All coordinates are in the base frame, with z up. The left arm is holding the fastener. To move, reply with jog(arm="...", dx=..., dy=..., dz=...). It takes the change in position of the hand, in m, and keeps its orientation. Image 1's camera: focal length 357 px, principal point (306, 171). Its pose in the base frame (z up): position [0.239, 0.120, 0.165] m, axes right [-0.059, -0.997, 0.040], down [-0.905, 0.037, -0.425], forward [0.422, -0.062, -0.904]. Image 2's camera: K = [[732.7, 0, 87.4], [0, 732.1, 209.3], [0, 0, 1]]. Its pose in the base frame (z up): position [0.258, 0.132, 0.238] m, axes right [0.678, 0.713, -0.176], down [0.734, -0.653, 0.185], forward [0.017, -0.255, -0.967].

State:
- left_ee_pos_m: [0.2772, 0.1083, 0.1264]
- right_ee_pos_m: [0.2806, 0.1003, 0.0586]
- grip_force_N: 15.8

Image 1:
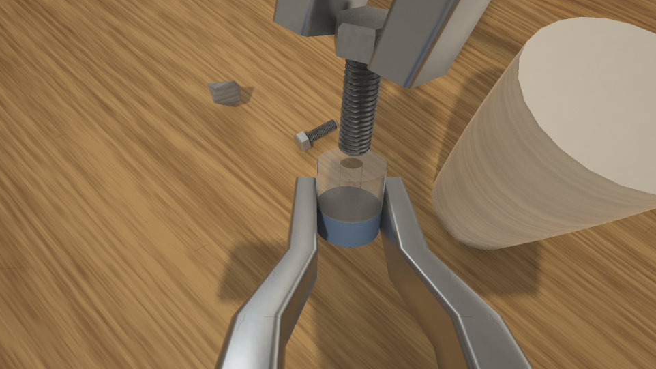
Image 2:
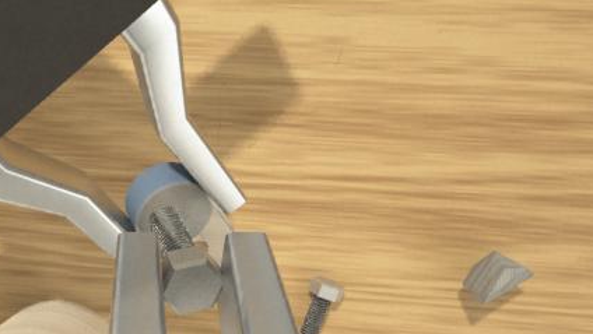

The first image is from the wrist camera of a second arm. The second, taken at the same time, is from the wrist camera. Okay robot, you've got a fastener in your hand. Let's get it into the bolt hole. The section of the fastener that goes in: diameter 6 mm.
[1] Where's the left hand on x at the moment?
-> 0.2772
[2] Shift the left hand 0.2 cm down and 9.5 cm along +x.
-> jog(arm="left", dx=0.0950, dy=0.0000, dz=-0.0020)
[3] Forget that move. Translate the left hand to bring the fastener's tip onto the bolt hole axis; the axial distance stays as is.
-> jog(arm="left", dx=0.0257, dy=-0.0066, dz=-0.0175)
